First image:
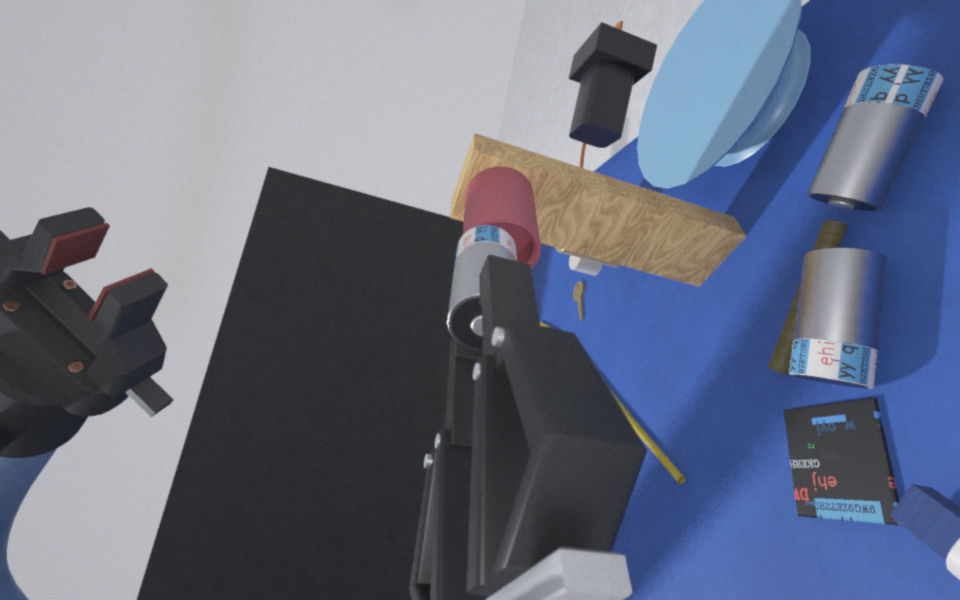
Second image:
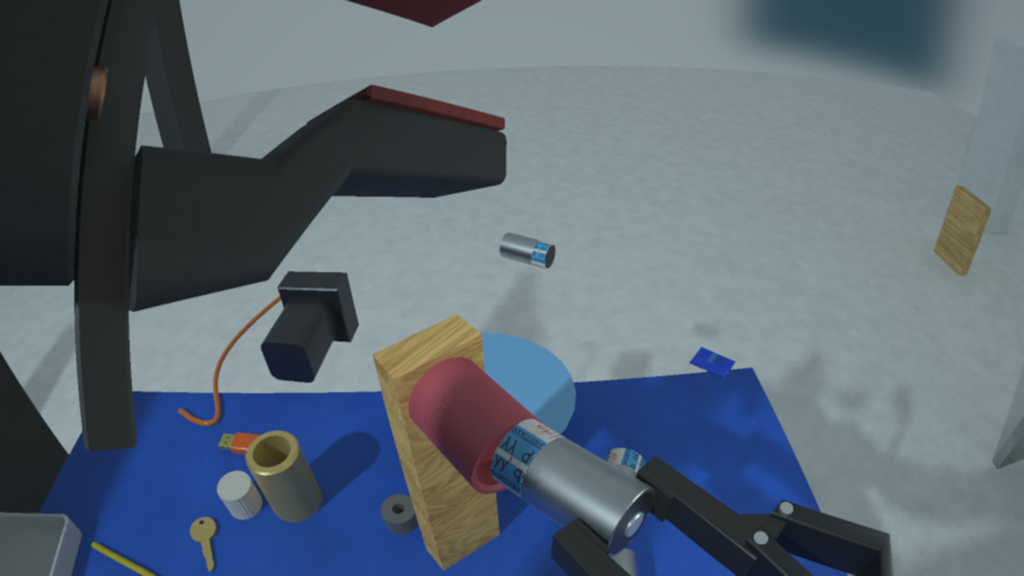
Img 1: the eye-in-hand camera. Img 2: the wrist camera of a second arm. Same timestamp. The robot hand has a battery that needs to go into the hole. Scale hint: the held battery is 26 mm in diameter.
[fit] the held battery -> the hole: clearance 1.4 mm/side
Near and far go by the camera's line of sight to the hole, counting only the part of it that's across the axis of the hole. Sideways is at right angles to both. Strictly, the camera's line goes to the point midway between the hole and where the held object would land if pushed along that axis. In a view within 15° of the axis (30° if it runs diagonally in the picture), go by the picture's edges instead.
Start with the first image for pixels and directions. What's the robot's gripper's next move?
Swing the battery's back end 9° further from the camera, pivoting on its tip. Move the battery 6.6 mm to the right and 2.9 mm further from the camera. Then slide it straight in.
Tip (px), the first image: (486, 251)
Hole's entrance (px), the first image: (501, 251)
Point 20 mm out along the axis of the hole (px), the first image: (502, 282)
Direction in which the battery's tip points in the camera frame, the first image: [0.02, -0.58, 0.81]
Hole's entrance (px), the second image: (510, 458)
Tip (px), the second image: (516, 450)
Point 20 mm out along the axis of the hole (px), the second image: (546, 492)
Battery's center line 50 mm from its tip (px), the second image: (632, 523)
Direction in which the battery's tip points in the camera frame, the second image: [-0.72, -0.32, 0.61]
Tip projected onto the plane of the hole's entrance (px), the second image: (510, 445)
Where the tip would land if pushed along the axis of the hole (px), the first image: (486, 246)
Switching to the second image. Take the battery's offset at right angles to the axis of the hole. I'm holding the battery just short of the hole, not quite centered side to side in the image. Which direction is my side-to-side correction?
Leftward.
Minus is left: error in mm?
3.4 mm
